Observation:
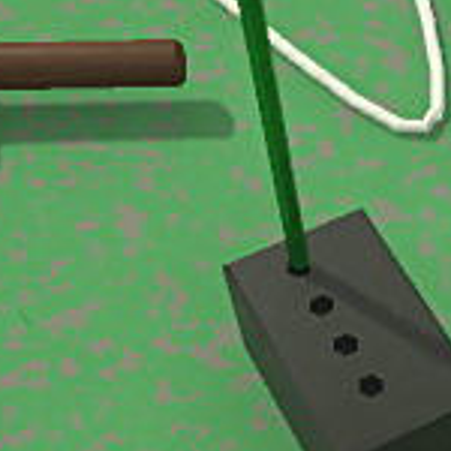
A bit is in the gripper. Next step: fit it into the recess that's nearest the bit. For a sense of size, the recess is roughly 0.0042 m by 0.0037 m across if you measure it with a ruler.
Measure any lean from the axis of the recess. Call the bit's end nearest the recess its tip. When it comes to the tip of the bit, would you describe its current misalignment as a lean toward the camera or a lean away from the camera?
Toward

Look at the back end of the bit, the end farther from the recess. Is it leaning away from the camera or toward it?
Away

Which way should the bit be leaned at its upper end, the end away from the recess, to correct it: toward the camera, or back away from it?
Toward the camera
